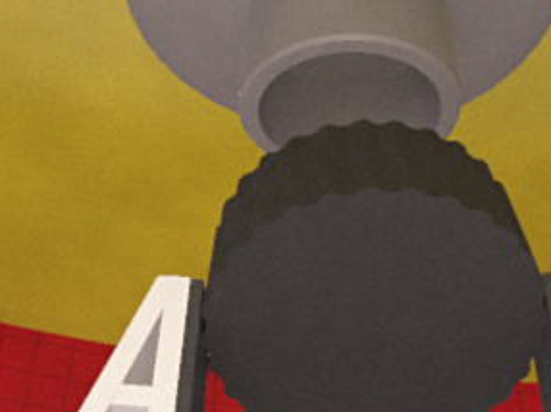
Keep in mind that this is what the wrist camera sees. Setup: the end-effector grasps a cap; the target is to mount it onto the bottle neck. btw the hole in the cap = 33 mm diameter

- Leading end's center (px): (367, 253)
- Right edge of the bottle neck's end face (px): (457, 108)
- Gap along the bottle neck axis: 20.8 mm
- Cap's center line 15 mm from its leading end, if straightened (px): (371, 355)
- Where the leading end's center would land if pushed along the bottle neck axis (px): (361, 131)
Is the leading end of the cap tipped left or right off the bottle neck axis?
Left
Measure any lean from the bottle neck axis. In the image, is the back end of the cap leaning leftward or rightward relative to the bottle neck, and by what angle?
Rightward, 2°
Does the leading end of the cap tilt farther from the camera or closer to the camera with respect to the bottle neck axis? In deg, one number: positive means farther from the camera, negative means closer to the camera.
+26
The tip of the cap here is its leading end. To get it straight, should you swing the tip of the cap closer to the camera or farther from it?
closer
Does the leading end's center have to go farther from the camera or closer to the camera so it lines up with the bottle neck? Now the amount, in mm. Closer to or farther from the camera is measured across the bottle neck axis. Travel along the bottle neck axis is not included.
Closer, 4.1 mm
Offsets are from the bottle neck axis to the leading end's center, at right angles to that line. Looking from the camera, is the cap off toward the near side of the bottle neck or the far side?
Far side
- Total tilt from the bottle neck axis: 26 degrees
